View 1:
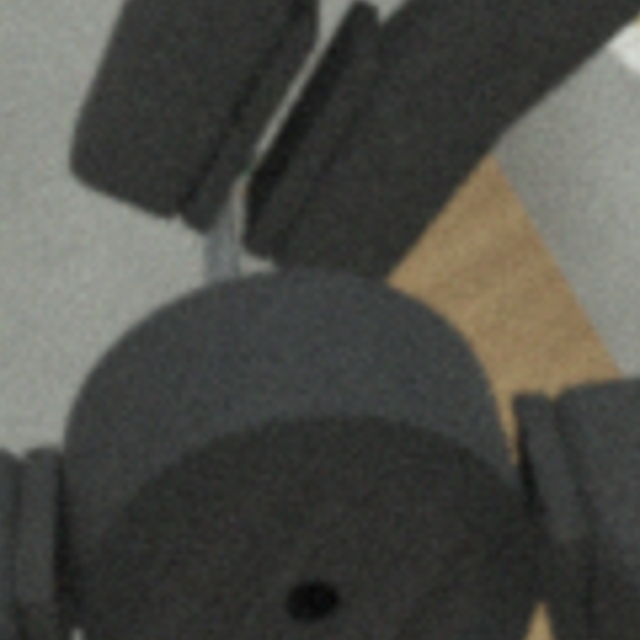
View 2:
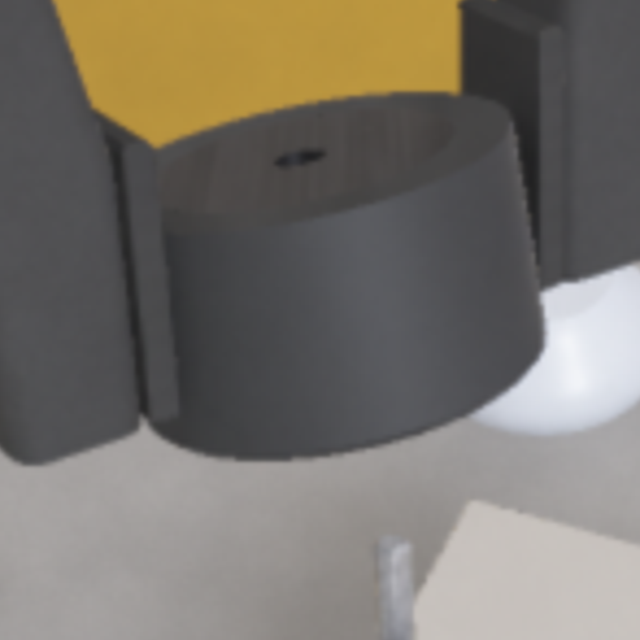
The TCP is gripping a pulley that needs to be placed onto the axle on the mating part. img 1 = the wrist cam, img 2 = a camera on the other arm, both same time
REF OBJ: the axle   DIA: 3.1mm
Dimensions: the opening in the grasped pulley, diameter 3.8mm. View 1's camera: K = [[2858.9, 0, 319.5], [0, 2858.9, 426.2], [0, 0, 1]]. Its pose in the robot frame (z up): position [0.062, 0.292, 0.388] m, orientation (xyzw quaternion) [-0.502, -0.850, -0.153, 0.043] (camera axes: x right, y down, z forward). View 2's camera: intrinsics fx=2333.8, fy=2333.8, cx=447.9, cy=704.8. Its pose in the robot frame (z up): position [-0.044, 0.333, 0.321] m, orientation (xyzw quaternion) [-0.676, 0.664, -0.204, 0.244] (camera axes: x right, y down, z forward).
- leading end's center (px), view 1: (280, 443)
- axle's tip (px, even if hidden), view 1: (227, 350)
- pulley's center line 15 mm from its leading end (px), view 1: (308, 581)
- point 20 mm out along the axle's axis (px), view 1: (237, 481)
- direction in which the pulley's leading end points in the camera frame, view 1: [-0.14, -0.60, 0.79]
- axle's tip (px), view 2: (391, 541)
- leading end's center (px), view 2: (346, 378)
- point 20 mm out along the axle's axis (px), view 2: (378, 310)
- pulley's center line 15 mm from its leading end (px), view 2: (305, 185)
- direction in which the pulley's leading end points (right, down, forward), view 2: [0.18, 0.86, 0.48]
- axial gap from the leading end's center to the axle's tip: 15.4 mm
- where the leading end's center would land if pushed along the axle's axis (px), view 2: (358, 554)
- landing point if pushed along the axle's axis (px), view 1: (269, 345)
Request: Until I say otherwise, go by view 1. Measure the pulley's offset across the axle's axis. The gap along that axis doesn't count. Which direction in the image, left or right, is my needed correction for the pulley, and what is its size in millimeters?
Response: Left, 3.2 mm
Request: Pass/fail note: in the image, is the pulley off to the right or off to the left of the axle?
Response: Off to the right
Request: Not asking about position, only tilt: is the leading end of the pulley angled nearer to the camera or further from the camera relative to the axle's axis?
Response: nearer
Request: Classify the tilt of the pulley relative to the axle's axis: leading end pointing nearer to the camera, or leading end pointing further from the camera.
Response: nearer
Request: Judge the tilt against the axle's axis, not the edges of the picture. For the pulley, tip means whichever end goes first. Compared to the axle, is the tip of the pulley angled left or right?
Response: Left.
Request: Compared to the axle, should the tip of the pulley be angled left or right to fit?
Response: Right.
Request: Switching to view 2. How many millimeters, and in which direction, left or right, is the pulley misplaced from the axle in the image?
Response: 2.7 mm, left
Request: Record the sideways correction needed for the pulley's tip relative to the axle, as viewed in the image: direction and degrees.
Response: Left, 8°
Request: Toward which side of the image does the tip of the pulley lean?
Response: Right
